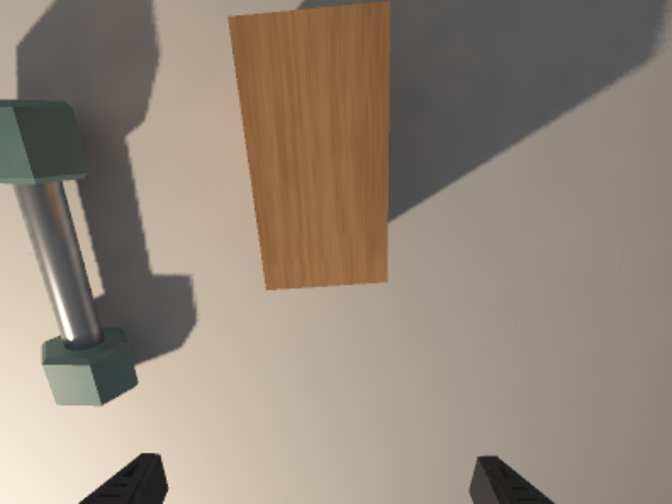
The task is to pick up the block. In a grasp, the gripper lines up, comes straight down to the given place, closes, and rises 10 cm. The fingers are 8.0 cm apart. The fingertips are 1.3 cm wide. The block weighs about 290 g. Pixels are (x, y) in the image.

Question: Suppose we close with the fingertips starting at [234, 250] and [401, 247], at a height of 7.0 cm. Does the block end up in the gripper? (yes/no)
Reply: yes
